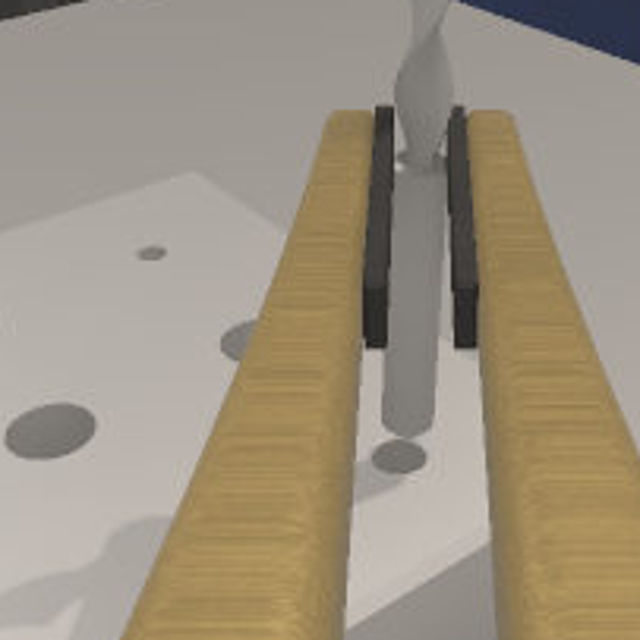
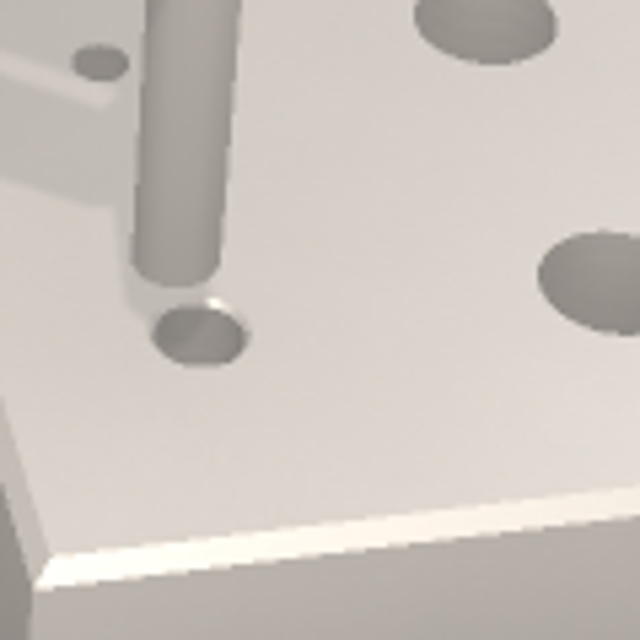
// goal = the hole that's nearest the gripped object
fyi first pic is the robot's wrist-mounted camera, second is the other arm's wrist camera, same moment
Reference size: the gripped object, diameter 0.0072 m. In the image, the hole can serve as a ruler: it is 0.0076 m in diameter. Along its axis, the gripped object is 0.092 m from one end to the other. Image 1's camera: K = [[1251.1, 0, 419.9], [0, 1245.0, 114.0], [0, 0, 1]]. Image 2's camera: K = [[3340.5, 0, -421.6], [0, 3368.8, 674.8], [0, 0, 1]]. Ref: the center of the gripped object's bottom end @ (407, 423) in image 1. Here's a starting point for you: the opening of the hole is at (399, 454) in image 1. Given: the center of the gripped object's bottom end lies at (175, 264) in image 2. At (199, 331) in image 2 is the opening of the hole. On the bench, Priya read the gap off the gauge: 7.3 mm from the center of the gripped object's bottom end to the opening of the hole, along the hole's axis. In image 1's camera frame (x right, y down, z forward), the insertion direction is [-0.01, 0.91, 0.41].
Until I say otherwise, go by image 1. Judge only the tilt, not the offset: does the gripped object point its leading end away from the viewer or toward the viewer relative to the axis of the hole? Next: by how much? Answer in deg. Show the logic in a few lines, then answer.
If it were straight, the gripped object would be seen about 52° from end-on
It's seen about 50° from end-on
Its upper end leans 52 - 50 = 2° toward the viewer, so its leading end points away from the viewer
Final answer: away, 2 deg

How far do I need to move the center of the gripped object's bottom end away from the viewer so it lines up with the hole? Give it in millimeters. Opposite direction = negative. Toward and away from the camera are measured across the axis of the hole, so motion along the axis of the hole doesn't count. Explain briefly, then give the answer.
Image 1: leading end at (407, 423), hole at (399, 454)
Image 2: leading end at (175, 264), hole at (199, 331)
Let g be the gap along the axis, d the offset away from image 1's camera, and s the offset to the right in image 1
s ≈ 1.1 mm
In image 1 it looks 4.1 mm out along the axis: 0.77 g + 0.63 d = 4.1
In image 2 it looks -2.7 mm across the axis (right is positive): 0.94 d - 0.33 s = -2.7
Solving: g = 7.4 mm, d = -2.5 mm
Final answer: 2.5

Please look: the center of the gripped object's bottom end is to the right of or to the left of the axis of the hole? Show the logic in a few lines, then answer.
Leading end at (407, 423), hole at (399, 454)
Gap along the axis ≈ 7.3 mm
Pushed straight in, it lands at (407, 465)
Its miss has a component of 8.0 px to the right
Scale that way ≈ 7.1 px/mm
Offset = 8.0 / 7.1 = 1.1 mm
Final answer: right

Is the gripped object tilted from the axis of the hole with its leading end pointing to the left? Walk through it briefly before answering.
Leading end at (407, 423)
50 mm back along its center line: (423, 96)
If it were straight, that would be at (408, 90)
The difference has a component of 14.5 px to the right
At about 8.29 px/mm, that's 14.5 / 8.29 = 1.7 mm
Its upper end leans asin(1.7 / 50) = 2° that way, so its leading end points to the left
Final answer: yes

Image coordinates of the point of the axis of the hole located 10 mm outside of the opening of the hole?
(399, 396)

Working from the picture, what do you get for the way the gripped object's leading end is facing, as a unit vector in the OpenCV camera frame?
[-0.04, 0.90, 0.44]

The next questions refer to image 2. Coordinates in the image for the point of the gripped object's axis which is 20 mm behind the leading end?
(188, 72)

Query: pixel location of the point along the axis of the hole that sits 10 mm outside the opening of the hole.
(212, 240)

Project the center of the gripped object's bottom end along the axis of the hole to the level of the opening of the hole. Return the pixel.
(167, 329)

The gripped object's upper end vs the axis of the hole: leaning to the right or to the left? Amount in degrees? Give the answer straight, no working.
left, 3 deg

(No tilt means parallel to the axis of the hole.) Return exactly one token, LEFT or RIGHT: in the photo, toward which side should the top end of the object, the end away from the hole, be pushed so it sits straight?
RIGHT
